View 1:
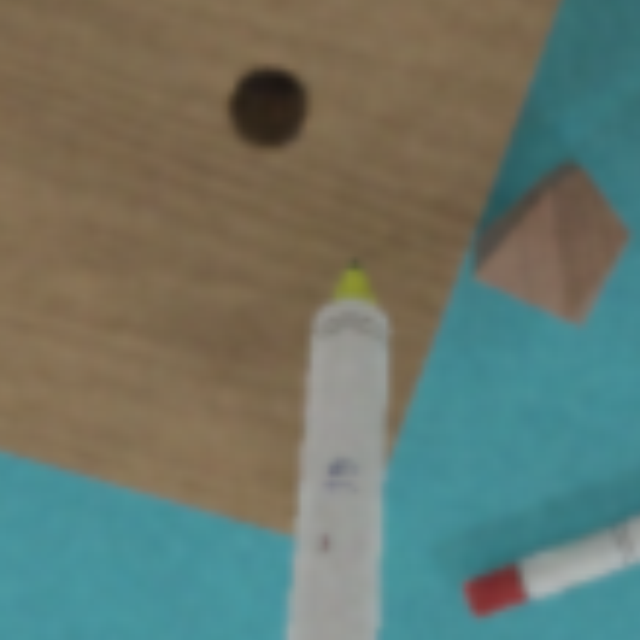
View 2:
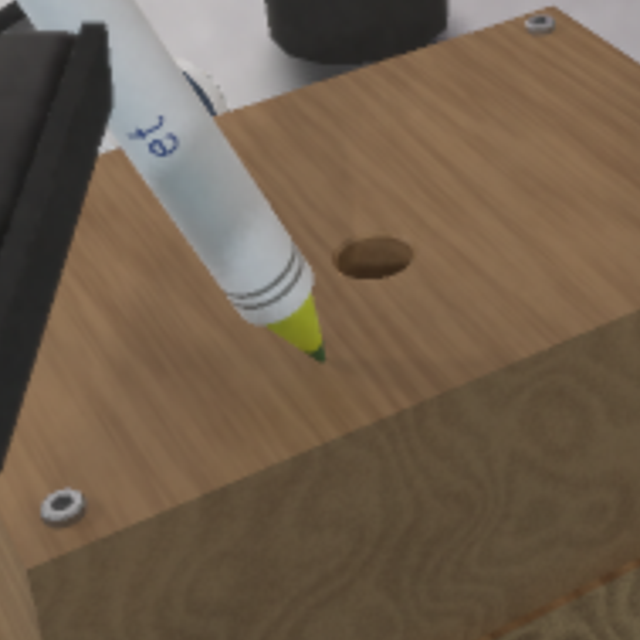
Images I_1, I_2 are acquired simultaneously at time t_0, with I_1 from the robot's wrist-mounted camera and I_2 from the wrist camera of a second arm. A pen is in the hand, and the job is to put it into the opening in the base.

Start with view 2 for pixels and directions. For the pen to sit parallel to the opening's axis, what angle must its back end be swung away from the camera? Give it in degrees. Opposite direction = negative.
12

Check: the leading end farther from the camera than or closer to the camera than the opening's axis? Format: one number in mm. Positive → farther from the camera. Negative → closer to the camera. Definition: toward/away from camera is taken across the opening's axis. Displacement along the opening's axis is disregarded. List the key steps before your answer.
Leading end at [322, 359], opening at [374, 254]
Gap along the axis ≈ 0.3 mm
Pushed straight in, it lands at [322, 362]
Its miss has a component of 98.6 px closer to the camera
Scale that way ≈ 5.12 px/mm
Offset = 98.6 / 5.12 = 19.3 mm
Answer: -19.3

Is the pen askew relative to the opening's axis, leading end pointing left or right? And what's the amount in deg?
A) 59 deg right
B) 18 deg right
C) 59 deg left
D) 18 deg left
B

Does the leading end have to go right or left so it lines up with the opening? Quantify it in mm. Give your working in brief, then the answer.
Leading end at [322, 359], opening at [374, 254]
Gap along the axis ≈ 0.3 mm
Pushed straight in, it lands at [322, 362]
Its miss has a component of 64.3 px left
Scale that way ≈ 8.81 px/mm
Offset = 64.3 / 8.81 = 7.3 mm
Answer: Right, 7.3 mm

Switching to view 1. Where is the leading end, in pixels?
[355, 261]

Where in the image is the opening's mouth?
[268, 108]

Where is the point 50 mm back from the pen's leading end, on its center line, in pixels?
[336, 573]

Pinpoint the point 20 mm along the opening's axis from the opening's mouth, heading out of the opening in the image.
[262, 148]

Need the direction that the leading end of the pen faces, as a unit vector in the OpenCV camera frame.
[0.10, -0.77, 0.63]

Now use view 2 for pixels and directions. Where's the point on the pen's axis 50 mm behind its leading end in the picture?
[105, 41]

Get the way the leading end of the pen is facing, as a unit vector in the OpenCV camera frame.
[0.34, 0.72, 0.60]

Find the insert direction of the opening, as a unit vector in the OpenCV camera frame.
[0.07, 0.91, 0.41]

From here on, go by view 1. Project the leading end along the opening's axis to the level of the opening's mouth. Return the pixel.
[355, 260]

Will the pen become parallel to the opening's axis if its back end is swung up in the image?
Yes

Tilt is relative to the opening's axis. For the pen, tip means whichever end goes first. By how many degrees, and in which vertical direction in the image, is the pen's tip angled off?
22° up
